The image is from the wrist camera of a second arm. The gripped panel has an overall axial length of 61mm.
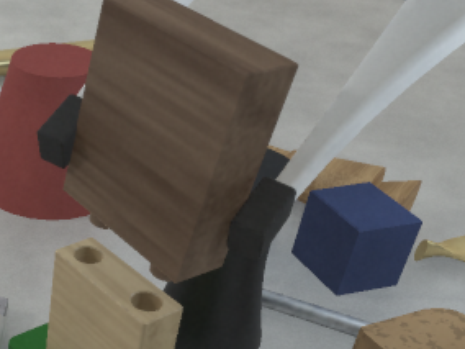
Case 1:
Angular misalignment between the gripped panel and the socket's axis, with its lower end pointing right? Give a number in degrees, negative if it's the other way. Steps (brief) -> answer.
Lower end at (132, 246)
50 mm back along its center line: (182, 73)
If it were straight, that would be at (161, 70)
The difference has a component of 21.5 px right
At about 4.45 px/mm, that's 21.5 / 4.45 = 4.8 mm
Its rear end leans asin(4.8 / 50) = 6° that way, so its lower end points left
So: -6
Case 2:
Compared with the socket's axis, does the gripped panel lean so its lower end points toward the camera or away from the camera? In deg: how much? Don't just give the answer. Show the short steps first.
If it were straight, the gripped panel would be seen about 56° from end-on
It's seen about 56° from end-on
Its rear end leans 56 - 56 = 0°
So: 0 deg
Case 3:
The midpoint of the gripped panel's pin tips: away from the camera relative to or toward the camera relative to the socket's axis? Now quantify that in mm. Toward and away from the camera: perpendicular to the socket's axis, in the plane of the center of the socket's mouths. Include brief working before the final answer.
Lower end at (132, 246), socket at (116, 276)
Gap along the axis ≈ 12.0 mm
Pushed straight in, it lands at (126, 282)
Its miss has a component of 3.7 px toward the camera
Scale that way ≈ 2.12 px/mm
Offset = 3.7 / 2.12 = 1.7 mm
So: toward, 1.7 mm
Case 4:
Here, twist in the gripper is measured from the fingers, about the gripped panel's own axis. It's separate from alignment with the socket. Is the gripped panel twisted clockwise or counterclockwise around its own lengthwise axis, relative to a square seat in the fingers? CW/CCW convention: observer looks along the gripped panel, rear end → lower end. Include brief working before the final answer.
Across its lower end, its midline runs from (94, 214) to (174, 281)
Square in the fingers, that would run from (81, 220) to (187, 274)
So it's rolled about 19° clockwise
So: clockwise
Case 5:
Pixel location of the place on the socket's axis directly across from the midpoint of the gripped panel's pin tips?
(121, 241)
